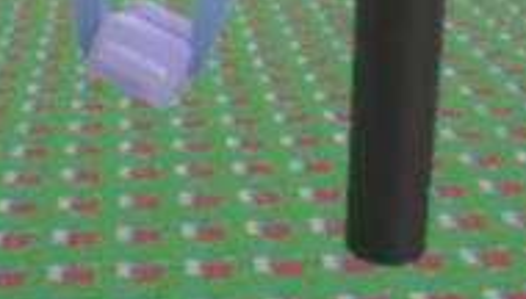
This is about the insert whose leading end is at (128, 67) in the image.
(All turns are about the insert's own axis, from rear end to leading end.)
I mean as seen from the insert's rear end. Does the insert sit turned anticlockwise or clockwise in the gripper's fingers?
anticlockwise
